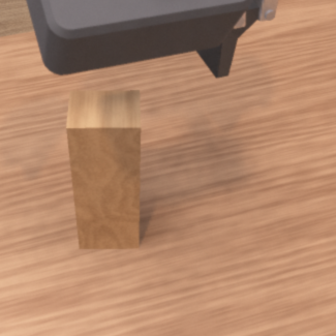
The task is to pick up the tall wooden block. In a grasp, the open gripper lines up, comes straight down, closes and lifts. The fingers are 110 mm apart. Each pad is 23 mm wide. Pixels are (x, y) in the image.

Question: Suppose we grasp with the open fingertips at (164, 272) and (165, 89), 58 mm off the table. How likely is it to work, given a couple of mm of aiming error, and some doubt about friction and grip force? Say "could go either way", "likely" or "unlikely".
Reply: could go either way
